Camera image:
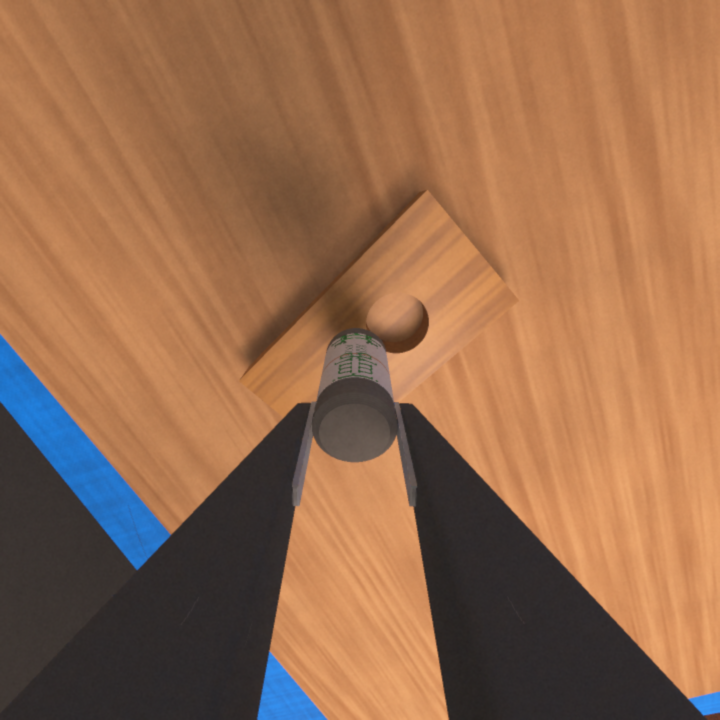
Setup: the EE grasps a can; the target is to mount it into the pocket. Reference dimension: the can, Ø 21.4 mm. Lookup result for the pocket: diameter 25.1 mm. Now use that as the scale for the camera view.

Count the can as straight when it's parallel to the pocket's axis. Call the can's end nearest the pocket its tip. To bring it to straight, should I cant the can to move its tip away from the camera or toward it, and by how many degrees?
Tip away from the camera, 3°
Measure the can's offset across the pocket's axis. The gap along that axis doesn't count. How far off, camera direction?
2.9 mm too far from the camera.
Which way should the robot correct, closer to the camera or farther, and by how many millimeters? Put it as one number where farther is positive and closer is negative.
-2.9 mm
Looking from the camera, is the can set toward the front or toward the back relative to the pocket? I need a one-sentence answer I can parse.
It is set toward the back.
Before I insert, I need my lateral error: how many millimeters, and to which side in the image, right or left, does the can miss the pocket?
17.2 mm, left
